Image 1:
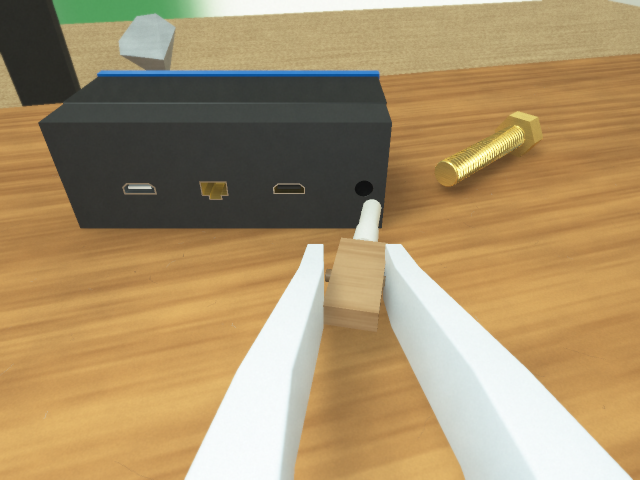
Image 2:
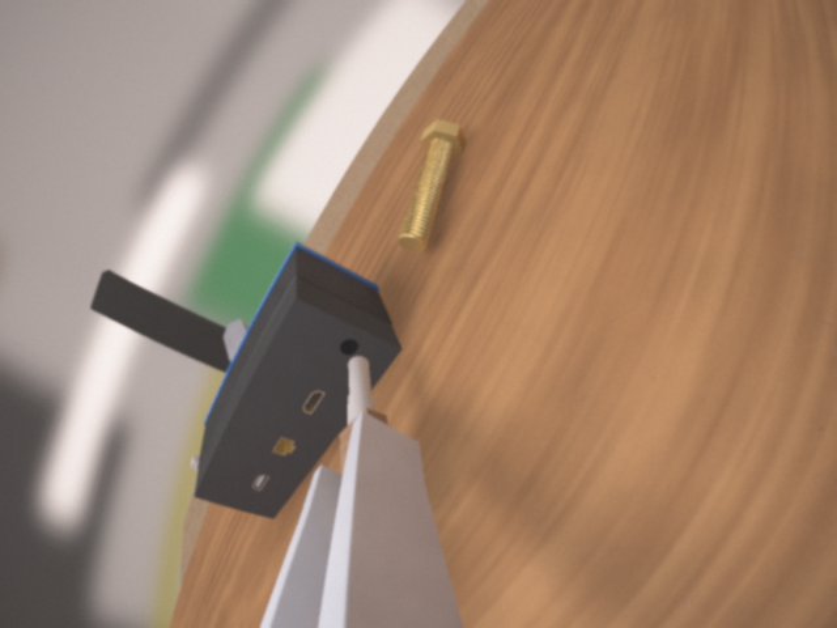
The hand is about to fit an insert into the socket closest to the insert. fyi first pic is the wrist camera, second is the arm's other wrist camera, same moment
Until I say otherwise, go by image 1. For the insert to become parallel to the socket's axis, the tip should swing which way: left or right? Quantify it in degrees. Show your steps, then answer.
Tip at [372, 206]
50 mm back along its center line: [357, 277]
If it were straight, that would be at [384, 280]
The difference has a component of 26.0 px left
At about 2.74 px/mm, that's 26.0 / 2.74 = 9.5 mm
Its back end leans asin(9.5 / 50) = 11° that way, so its tip points right
Answer: Left, 11°
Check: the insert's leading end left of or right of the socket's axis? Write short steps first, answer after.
Tip at [372, 206], socket at [363, 188]
Gap along the axis ≈ 15.5 mm
Pushed straight in, it lands at [369, 189]
Its miss has a component of 5.0 px right
Scale that way ≈ 2.08 px/mm
Offset = 5.0 / 2.08 = 2.4 mm
Answer: Right
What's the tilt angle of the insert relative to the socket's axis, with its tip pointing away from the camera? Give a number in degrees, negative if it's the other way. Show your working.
Tip at [372, 206]
50 mm back along its center line: [357, 277]
If it were straight, that would be at [384, 280]
The difference has a component of 4.4 px closer to the camera
At about 2.04 px/mm, that's 4.4 / 2.04 = 2.2 mm
Its back end leans asin(2.2 / 50) = 3° that way, so its tip points farther from the camera
Answer: 3
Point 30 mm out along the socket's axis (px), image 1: [369, 223]
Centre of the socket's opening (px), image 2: [349, 347]
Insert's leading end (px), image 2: [358, 363]
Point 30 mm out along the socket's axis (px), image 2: [359, 388]
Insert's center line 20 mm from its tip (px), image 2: [360, 399]
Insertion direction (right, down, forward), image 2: [-0.27, -0.48, 0.84]
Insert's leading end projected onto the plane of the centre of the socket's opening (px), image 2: [353, 343]
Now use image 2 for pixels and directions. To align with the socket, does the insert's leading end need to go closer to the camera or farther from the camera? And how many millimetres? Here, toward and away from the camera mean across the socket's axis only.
Farther, 1.5 mm
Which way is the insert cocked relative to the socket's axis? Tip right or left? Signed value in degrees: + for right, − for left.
8
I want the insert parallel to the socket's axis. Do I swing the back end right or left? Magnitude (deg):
Right, 8°
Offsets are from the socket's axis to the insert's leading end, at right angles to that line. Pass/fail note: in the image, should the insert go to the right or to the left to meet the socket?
To the left
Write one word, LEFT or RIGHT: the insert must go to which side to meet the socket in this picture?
LEFT
